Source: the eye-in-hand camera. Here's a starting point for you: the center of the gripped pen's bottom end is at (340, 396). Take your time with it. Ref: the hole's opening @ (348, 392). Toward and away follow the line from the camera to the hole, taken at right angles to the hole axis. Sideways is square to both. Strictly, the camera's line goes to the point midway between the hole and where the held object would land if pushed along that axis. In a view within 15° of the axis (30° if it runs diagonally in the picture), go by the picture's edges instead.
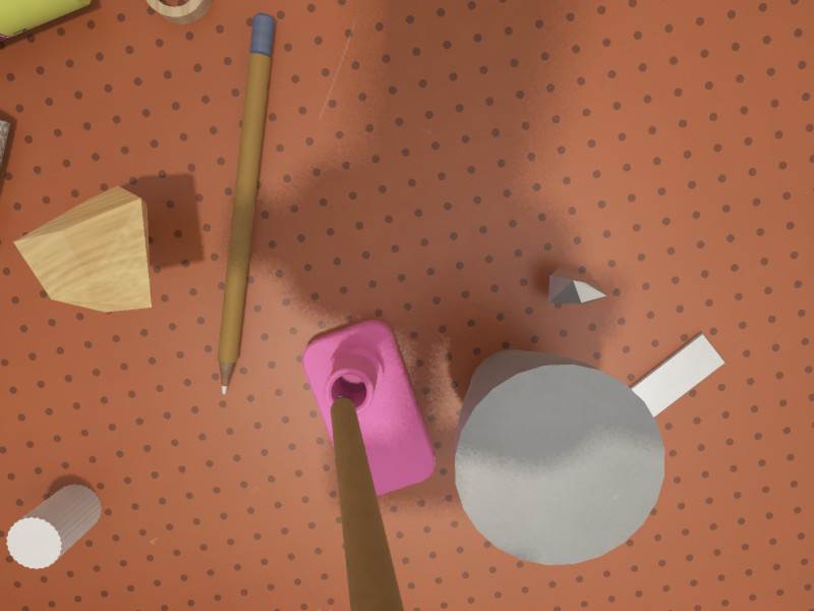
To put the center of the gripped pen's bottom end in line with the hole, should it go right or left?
right
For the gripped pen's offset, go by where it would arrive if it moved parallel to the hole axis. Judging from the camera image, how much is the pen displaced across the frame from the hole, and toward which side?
1.9 mm toward the left
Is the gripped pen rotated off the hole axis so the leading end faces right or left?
left
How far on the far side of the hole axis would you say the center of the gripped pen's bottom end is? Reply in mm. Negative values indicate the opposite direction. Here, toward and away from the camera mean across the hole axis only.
1.4
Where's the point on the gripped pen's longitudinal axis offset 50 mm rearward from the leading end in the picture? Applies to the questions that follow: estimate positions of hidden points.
(351, 461)
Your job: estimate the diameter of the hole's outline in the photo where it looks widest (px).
36 px
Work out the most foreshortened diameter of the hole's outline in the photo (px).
35 px
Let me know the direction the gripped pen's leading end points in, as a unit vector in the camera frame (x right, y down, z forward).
[-0.16, -0.14, 0.98]
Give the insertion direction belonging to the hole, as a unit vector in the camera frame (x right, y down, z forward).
[0.00, -0.13, 0.99]
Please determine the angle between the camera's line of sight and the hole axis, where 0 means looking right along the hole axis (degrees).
17.1°
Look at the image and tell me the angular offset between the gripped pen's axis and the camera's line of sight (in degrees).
17.4°
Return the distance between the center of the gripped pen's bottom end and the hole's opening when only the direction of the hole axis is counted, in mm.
2.3 mm
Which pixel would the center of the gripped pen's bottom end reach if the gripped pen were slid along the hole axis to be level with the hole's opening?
(341, 394)
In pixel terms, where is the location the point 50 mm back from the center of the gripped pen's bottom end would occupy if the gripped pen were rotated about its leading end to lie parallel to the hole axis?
(314, 459)
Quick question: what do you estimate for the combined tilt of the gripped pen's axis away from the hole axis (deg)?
9.7°
